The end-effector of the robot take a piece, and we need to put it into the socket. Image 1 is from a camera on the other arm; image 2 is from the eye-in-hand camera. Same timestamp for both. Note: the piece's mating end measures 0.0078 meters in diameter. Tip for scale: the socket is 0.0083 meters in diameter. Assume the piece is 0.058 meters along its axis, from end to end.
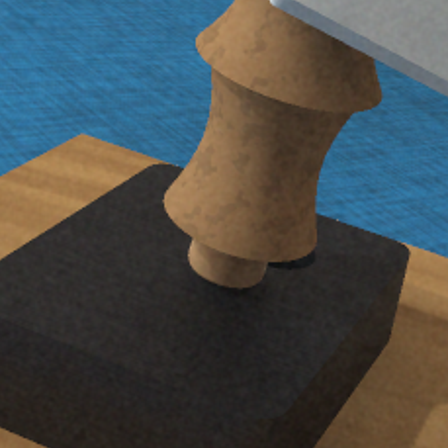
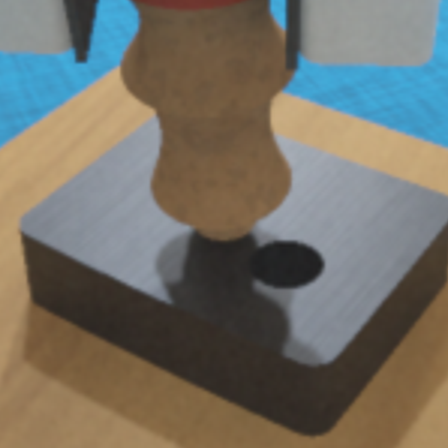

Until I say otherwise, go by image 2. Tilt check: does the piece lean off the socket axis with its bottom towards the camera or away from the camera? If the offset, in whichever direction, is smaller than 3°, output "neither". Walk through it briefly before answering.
Bottom at (225, 216)
20 mm back along its center line: (210, 77)
If it were straight, that would be at (221, 65)
The difference has a component of 10.8 px towards the camera
At about 5.12 px/mm, that's 10.8 / 5.12 = 2.1 mm
Its back end leans asin(2.1 / 20) = 6° that way, so its bottom points away from the camera
Final answer: away

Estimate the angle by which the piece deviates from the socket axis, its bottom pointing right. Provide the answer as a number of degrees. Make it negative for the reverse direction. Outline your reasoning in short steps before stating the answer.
Bottom at (225, 216)
20 mm back along its center line: (210, 77)
If it were straight, that would be at (221, 65)
The difference has a component of 10.6 px left
At about 9.72 px/mm, that's 10.6 / 9.72 = 1.1 mm
Its back end leans asin(1.1 / 20) = 3° that way, so its bottom points right
Final answer: +3

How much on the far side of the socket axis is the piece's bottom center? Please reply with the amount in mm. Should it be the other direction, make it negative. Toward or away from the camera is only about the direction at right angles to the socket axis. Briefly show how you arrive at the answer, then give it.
Image 2: bottom at (225, 216), socket at (286, 264)
Image 1: bottom at (225, 266), socket at (277, 250)
Let g be the gap along the axis, d the offset away from image 2's camera, and s the offset to the right in image 2
s ≈ -6.7 mm
In image 2 it looks 5.2 mm out along the axis: 0.76 g + 0.65 d + 0.02 s = 5.2
In image 1 it looks -4.8 mm across the axis (right is positive): -0.96 d - 0.27 s = -4.8
Solving: g = 1.1 mm, d = 6.9 mm
Final answer: +6.9

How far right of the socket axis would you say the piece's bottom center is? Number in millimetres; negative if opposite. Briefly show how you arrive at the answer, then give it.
Bottom at (225, 216), socket at (286, 264)
Gap along the axis ≈ 1.2 mm
Pushed straight in, it lands at (225, 224)
Its miss has a component of 60.7 px left
Scale that way ≈ 9.06 px/mm
Offset = 60.7 / 9.06 = 6.7 mm
Final answer: -6.7
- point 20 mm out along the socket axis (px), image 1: (312, 74)
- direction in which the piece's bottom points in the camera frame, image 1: [-0.30, 0.89, 0.36]
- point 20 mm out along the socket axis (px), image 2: (288, 111)
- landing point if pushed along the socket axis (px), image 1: (223, 277)

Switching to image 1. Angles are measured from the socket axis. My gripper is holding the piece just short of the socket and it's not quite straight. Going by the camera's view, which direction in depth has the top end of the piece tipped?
Toward the camera

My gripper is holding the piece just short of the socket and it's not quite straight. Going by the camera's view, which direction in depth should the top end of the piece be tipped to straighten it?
Away from the camera
